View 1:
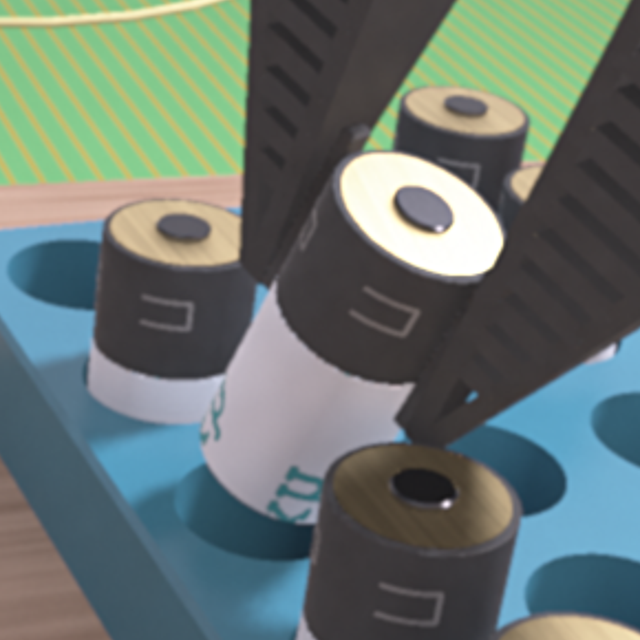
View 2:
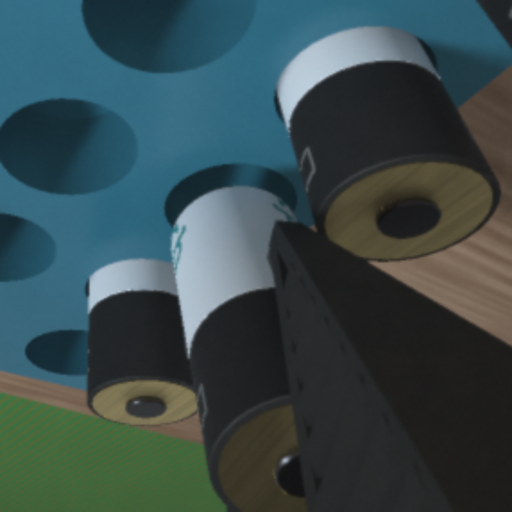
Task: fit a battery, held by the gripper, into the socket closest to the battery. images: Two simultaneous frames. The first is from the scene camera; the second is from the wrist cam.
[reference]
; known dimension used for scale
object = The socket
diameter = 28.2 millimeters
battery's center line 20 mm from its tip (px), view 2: [256, 309]
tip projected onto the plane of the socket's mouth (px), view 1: [272, 507]
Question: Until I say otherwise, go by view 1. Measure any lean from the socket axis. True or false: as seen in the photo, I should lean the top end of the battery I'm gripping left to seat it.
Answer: True
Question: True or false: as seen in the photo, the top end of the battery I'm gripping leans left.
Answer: False
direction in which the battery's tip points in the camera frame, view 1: [-0.39, 0.71, 0.59]
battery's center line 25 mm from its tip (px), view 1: [347, 341]
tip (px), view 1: [280, 456]
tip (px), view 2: [234, 240]
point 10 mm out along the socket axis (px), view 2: [236, 246]
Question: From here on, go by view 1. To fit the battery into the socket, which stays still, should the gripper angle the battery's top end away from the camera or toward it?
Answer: Angle the top end 11 degrees away from the camera.
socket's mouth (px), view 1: [266, 506]
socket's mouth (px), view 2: [230, 206]
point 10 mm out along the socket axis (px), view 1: [274, 450]
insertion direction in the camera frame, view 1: [-0.13, 0.89, 0.45]
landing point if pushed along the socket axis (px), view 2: [228, 204]
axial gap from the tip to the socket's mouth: 9.1 mm
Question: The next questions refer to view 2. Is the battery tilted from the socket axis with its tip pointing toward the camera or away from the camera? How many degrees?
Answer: 19° away
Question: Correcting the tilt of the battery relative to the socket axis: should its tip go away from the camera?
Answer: no
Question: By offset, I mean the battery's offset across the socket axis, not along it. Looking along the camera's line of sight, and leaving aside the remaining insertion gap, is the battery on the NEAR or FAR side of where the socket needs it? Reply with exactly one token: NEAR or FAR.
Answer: NEAR
